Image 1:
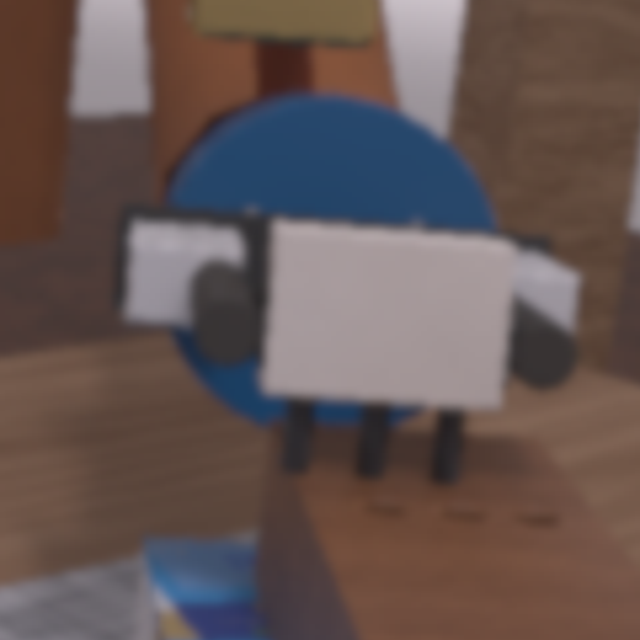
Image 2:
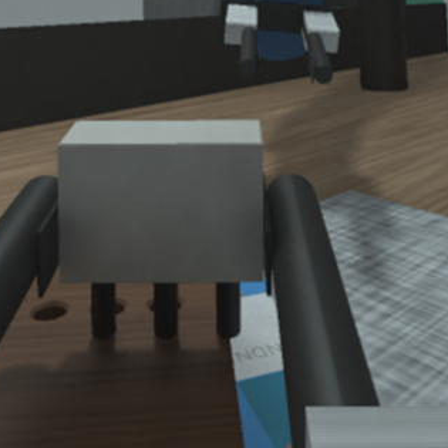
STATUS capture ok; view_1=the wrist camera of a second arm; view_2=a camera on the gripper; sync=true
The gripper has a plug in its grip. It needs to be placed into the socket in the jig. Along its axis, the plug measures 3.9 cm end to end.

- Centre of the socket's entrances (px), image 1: (461, 511)
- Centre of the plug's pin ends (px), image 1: (369, 477)
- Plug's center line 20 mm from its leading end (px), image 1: (381, 353)
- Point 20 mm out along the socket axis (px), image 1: (478, 388)
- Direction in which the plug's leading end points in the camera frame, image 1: [-0.08, 0.98, 0.16]
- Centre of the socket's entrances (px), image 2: (108, 307)
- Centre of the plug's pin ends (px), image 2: (166, 330)
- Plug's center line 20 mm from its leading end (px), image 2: (165, 229)
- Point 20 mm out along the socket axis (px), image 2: (107, 208)
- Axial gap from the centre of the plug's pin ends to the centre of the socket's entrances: 0.7 mm
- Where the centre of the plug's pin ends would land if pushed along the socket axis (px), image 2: (166, 334)
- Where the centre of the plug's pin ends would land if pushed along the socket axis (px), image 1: (369, 481)
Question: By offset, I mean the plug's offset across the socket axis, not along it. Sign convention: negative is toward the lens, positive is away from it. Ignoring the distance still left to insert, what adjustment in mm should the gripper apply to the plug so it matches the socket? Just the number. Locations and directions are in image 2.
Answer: 13.1
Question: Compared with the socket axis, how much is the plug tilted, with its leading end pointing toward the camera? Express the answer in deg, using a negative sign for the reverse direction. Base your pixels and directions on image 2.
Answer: -7
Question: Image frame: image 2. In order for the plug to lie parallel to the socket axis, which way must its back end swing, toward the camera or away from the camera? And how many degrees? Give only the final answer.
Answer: 7° away
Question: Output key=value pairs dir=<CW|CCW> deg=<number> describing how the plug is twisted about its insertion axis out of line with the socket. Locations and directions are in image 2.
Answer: dir=CW deg=5
